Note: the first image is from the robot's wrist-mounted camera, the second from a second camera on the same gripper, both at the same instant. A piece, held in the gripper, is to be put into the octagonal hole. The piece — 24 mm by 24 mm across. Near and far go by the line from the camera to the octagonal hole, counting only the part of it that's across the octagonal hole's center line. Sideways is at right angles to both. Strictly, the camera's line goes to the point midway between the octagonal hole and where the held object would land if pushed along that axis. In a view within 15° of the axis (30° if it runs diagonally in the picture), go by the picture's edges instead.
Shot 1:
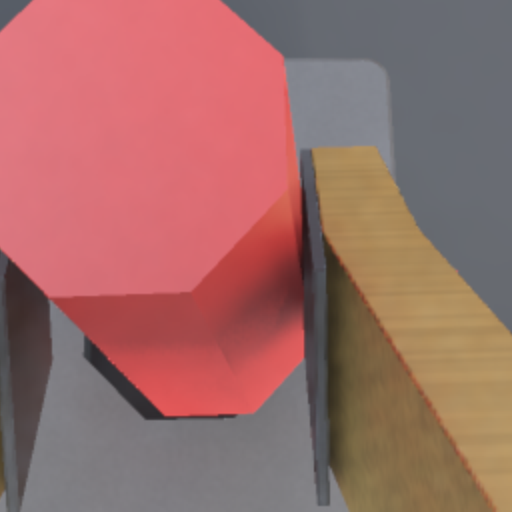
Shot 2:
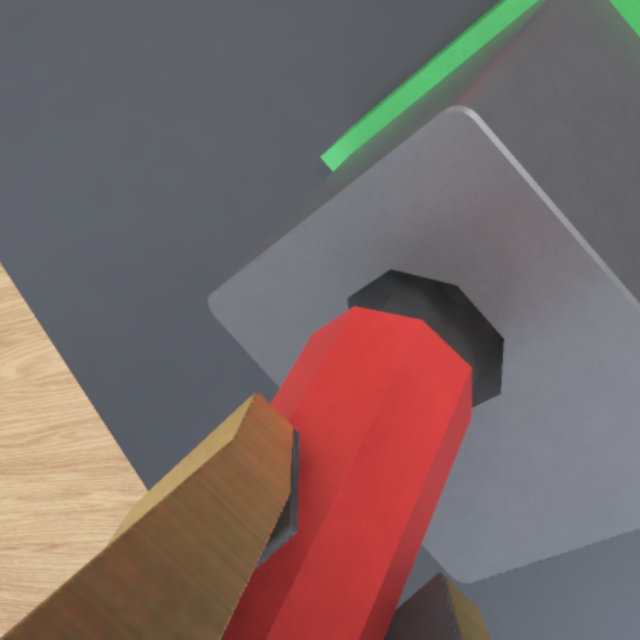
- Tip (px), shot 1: (208, 307)
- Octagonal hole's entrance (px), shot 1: (189, 310)
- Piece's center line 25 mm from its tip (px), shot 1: (188, 265)
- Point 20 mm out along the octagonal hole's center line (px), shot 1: (193, 279)
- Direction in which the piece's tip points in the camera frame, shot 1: [0.05, 0.39, 0.92]
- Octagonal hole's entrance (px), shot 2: (423, 345)
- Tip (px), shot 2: (391, 375)
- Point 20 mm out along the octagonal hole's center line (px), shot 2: (367, 426)
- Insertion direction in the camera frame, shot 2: [0.47, -0.51, 0.72]
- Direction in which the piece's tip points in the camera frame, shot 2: [0.39, -0.59, 0.71]
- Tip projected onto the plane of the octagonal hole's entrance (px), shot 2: (421, 332)
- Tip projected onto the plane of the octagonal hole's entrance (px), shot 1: (205, 323)
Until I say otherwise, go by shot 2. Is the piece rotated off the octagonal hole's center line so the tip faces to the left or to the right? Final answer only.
Left
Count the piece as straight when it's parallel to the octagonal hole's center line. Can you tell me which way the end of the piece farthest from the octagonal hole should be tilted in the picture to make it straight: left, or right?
Left
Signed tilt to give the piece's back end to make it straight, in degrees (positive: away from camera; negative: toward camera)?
-2°
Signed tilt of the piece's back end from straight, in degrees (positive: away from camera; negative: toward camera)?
+2°
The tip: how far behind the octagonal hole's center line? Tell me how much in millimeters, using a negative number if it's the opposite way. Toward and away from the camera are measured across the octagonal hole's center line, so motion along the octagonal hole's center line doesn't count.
-2.1
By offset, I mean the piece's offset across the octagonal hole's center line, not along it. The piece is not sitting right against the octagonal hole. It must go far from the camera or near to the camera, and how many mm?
Far from the camera, by 2.1 mm.
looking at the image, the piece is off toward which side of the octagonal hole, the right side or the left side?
the left side
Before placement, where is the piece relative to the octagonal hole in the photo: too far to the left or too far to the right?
It's too far to the left.
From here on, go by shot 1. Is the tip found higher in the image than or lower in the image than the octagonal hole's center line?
Lower
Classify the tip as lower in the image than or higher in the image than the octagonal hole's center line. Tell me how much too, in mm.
1.5 mm lower
